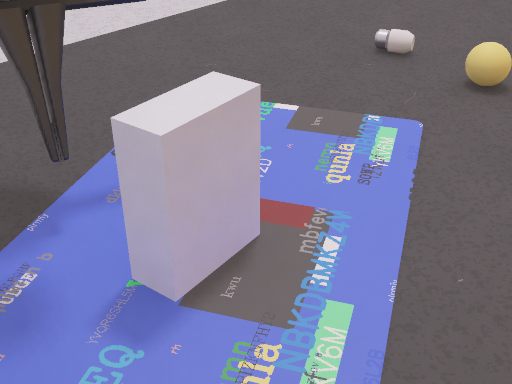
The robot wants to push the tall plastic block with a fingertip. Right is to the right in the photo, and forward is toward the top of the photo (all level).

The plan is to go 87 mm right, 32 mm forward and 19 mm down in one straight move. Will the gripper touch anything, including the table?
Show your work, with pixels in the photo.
Path of the gripper's tip: [60, 160] to [226, 161]
Height above the table: 38 mm to 20 mm
Nothing is in the way.
Answer: No
